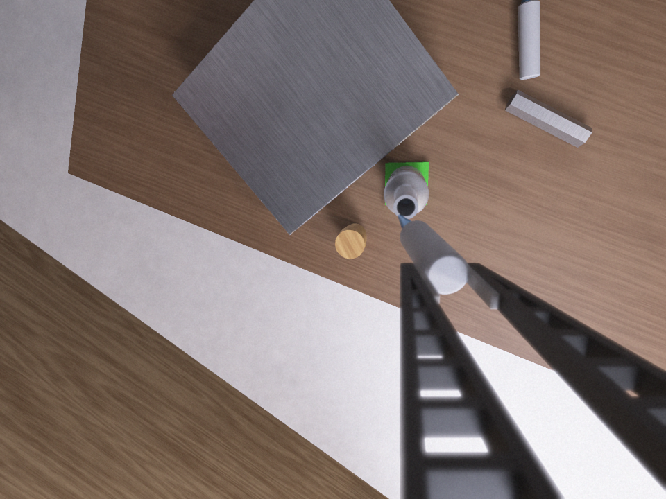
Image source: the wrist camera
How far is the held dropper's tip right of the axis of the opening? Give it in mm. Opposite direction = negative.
-3

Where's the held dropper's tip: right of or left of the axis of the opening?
Left

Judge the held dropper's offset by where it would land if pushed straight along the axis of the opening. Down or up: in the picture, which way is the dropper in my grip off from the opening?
down

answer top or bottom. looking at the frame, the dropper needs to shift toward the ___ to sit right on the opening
top
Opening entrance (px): (405, 207)
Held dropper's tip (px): (399, 216)
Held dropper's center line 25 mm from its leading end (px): (408, 226)
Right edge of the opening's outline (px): (415, 207)

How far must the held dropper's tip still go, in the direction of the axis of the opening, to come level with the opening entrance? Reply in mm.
Can't tell exactly when looking along the axis: about 0 to 12 mm. A look from the side would help.
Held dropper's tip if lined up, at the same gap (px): (405, 210)
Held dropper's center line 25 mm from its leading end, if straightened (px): (398, 226)
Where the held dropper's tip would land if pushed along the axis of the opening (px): (399, 213)
